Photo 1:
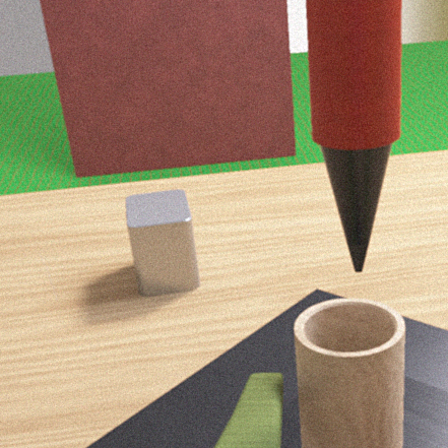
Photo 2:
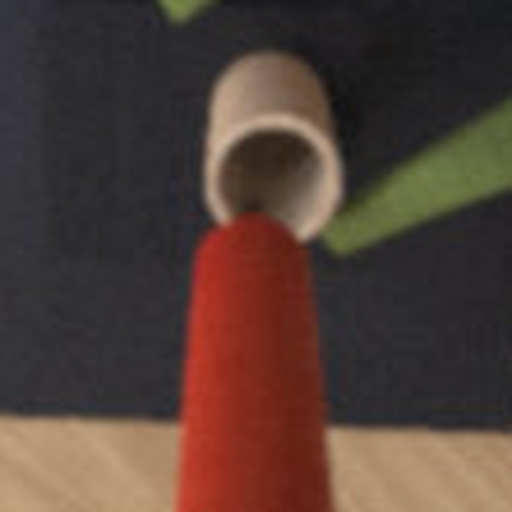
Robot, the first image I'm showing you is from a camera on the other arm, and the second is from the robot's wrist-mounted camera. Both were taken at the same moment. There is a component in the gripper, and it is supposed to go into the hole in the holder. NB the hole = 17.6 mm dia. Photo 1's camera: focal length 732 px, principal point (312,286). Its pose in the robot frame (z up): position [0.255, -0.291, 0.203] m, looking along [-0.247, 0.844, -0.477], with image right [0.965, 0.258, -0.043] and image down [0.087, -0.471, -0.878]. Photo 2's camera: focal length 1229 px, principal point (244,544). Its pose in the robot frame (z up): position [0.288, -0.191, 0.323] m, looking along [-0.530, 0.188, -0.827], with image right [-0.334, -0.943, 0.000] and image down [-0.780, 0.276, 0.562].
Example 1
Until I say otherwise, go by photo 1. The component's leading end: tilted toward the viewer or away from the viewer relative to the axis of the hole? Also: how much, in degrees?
0°
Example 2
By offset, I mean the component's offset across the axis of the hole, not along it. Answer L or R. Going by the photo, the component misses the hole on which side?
R
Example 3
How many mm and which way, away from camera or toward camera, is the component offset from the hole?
2.8 mm away from the camera.
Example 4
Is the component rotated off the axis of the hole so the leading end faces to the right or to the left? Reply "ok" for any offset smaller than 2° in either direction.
ok
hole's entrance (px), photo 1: (349,325)
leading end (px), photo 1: (358,271)
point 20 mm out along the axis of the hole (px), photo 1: (347,229)
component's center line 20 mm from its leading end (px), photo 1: (356,169)
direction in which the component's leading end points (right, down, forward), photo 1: [0.05, 0.88, 0.47]
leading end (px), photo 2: (252,203)
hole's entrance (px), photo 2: (273,183)
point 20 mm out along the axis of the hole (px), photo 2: (276,227)
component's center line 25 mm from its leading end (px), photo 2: (252,266)
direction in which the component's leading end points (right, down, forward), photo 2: [0.00, -0.57, 0.82]
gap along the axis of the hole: 10.2 mm
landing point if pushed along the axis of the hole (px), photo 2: (251,182)
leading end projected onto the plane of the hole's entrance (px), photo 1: (359,317)
